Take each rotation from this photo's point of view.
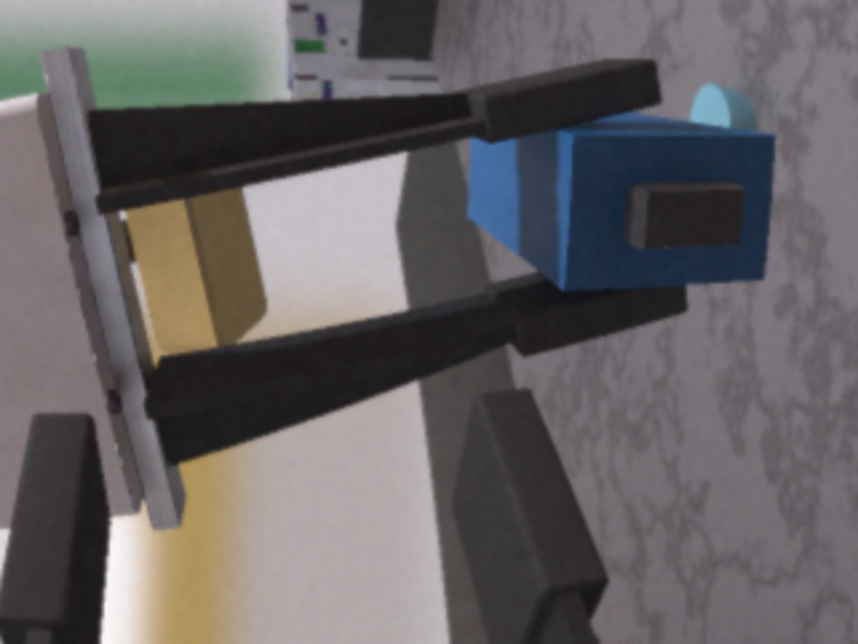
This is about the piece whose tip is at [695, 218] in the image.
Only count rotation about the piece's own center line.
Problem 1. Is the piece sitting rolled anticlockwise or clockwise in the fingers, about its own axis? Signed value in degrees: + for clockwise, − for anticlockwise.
12
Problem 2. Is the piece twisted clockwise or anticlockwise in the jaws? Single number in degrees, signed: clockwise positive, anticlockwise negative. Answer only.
12
